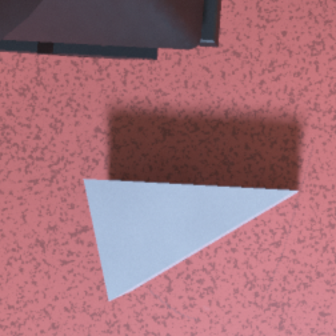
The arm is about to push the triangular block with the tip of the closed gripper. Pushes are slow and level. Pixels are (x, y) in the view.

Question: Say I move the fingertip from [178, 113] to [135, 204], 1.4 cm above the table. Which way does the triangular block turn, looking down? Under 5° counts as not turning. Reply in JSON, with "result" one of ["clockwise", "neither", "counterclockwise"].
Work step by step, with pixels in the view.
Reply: In the view, it goes mostly down.
The center of mass is at [171, 221].
The push's line passes left of the center of mass.
Pushing down, left of the center of mass, turns it counterclockwise.
Answer: {"result": "counterclockwise"}
